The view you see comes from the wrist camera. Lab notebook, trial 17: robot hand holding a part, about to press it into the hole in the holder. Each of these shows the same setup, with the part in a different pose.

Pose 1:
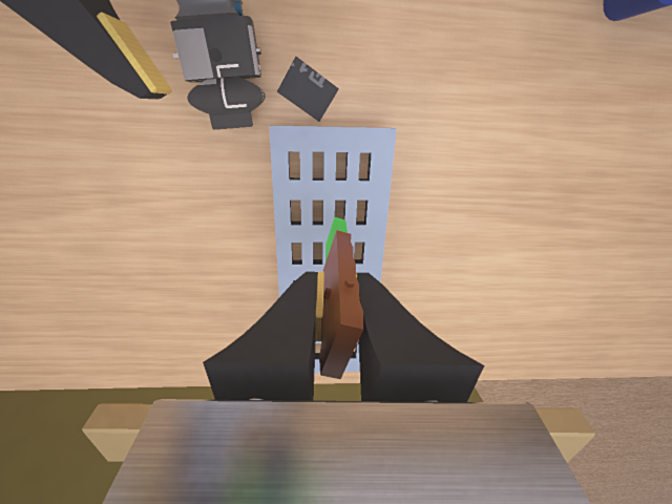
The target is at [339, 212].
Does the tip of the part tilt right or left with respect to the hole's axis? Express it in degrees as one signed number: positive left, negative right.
-4
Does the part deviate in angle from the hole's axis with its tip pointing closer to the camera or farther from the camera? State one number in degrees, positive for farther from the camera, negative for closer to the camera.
-2
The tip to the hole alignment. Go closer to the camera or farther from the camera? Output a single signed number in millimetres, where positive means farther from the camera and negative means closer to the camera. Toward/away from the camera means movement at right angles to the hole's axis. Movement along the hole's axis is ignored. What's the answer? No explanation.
0
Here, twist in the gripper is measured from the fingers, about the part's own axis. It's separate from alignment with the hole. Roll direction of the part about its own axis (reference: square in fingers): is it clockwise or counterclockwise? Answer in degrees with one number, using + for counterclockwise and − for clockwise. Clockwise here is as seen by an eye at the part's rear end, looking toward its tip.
-15
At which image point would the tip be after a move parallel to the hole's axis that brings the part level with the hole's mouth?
[332, 215]

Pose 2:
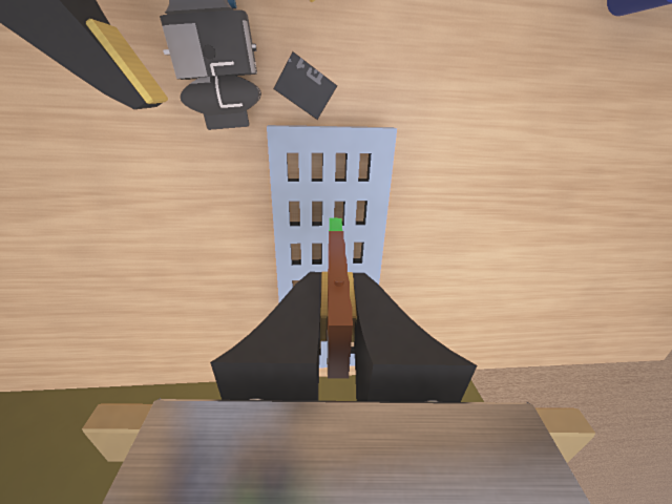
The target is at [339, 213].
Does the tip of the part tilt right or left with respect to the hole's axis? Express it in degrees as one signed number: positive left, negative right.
-5
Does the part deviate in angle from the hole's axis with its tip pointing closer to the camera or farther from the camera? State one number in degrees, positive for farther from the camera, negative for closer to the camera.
2
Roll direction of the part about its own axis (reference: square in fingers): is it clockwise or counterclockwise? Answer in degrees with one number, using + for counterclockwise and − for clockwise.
0
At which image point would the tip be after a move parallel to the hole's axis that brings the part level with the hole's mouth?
[330, 214]

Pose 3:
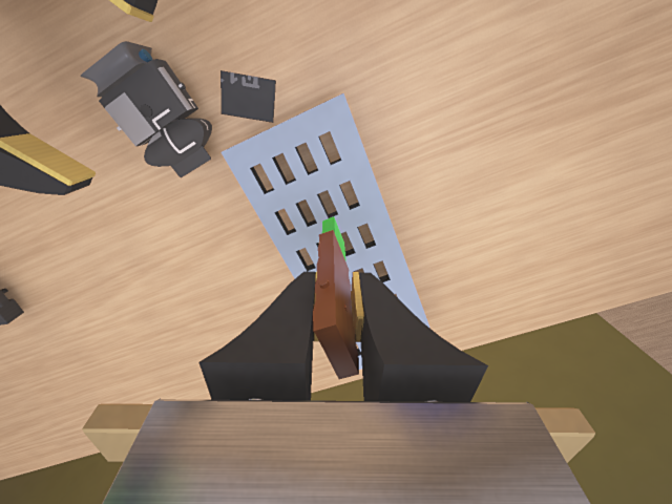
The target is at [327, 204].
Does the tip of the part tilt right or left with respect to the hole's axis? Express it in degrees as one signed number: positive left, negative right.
0
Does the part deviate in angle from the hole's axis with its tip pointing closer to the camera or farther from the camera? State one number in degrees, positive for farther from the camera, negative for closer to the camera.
0
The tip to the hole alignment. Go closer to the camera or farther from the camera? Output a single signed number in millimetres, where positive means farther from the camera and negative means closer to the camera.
-9
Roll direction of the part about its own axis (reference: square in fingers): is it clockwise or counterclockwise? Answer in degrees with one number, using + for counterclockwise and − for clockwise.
21
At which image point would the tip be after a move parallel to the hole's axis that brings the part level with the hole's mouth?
[333, 218]

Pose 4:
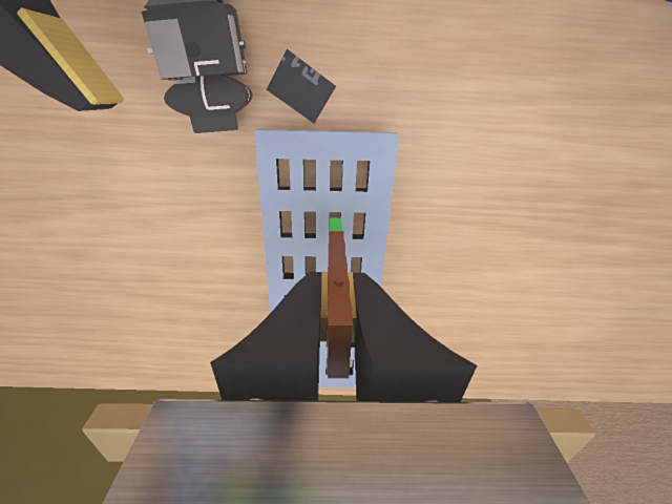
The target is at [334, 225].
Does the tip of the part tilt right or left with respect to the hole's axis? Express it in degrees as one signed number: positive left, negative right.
0
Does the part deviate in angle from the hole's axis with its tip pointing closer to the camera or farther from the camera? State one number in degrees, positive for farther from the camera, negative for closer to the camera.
0
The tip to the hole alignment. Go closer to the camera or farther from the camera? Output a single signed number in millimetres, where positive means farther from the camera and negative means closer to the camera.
0
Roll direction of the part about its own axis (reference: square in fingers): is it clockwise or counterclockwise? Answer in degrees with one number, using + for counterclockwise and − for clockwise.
0
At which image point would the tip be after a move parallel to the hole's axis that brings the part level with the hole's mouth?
[334, 225]

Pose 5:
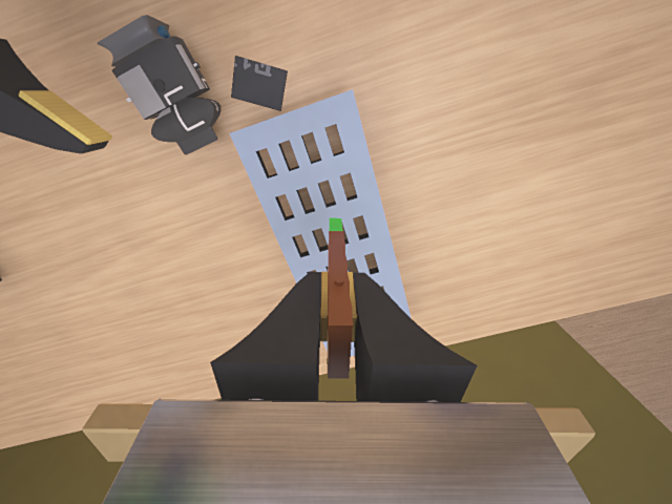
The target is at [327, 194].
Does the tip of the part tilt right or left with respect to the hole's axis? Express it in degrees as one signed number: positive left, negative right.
-1
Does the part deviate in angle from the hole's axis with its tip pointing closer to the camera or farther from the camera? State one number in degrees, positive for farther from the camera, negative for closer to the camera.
0
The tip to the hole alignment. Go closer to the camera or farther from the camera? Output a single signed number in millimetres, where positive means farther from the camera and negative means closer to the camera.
-12
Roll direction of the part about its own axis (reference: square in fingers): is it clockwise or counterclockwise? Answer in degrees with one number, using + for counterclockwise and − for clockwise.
0
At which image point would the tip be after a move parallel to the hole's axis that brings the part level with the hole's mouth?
[333, 213]

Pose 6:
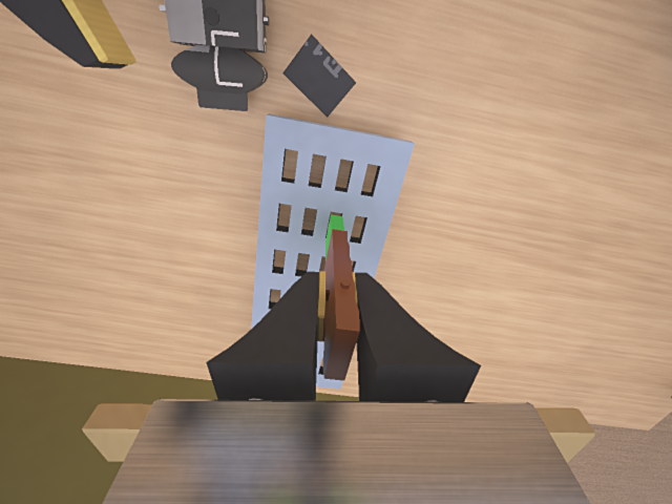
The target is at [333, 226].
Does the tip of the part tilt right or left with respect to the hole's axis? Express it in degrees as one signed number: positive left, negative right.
0
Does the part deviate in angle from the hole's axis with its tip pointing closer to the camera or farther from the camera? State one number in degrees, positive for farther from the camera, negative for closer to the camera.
0
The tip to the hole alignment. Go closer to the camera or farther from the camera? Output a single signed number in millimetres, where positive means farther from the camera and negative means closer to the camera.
0
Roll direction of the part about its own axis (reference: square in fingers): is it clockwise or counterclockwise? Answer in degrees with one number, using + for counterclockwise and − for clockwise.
-9
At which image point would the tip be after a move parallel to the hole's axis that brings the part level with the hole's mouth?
[333, 226]

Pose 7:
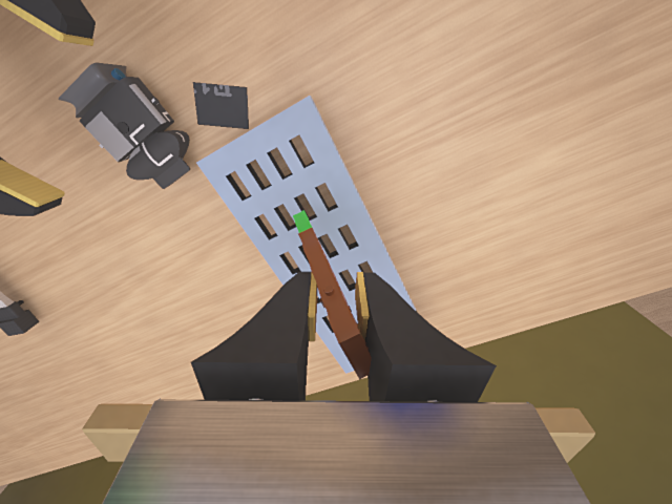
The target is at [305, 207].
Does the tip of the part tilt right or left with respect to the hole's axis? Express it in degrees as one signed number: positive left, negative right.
18
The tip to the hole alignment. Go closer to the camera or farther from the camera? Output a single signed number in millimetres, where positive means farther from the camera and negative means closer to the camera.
-2
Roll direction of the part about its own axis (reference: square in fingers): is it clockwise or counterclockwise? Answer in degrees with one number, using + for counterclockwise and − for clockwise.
22
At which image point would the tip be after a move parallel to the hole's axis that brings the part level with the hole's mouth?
[307, 211]

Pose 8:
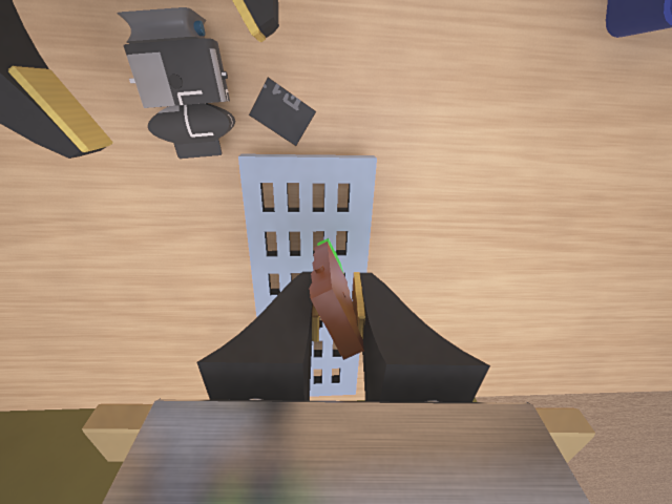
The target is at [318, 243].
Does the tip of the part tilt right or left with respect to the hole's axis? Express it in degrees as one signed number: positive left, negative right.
-1
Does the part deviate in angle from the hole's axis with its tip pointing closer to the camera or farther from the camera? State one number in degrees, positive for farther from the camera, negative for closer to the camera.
15
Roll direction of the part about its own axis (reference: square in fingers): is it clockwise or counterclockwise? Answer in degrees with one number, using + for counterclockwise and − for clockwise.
27
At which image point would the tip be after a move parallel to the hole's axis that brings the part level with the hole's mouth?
[328, 243]
